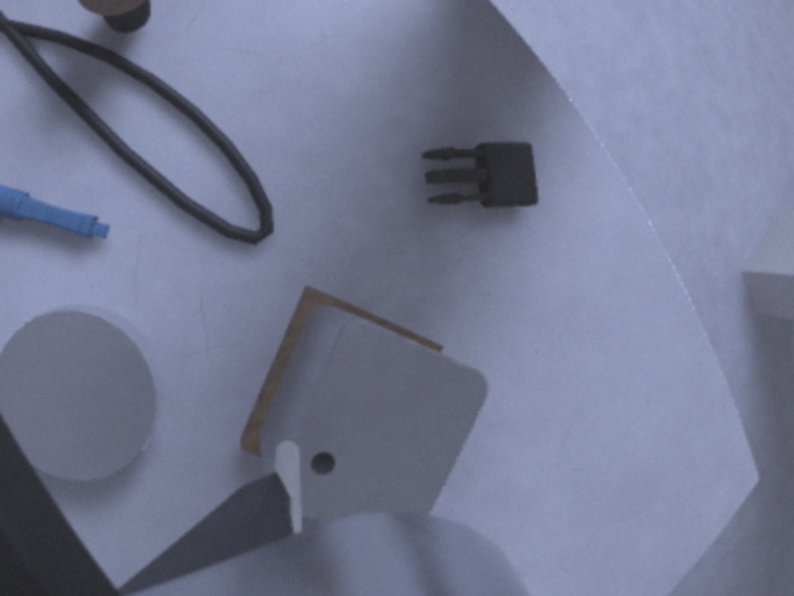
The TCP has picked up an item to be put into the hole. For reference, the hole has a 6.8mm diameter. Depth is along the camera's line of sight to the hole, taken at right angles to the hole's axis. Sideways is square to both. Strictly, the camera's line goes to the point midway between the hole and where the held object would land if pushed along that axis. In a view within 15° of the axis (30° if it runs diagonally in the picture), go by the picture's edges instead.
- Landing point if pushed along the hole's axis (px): x=284, y=442
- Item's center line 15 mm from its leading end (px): x=287, y=480
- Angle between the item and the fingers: 3.3 degrees
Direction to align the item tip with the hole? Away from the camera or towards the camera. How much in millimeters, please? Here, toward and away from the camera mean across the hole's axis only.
Away, 9.9 mm
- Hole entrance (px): x=323, y=463
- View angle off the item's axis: 26.6 degrees
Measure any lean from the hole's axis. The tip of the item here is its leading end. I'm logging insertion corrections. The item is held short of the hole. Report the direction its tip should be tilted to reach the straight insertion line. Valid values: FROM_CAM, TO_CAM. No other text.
FROM_CAM
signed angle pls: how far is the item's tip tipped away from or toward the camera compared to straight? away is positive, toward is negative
-3.8°
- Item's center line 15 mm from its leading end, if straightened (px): x=295, y=473
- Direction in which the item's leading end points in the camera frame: [-0.01, -0.29, 0.96]
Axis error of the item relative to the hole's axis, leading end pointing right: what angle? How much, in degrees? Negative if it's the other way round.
+8.8
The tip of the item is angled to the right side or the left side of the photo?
It is angled to the right side.
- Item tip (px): x=287, y=450
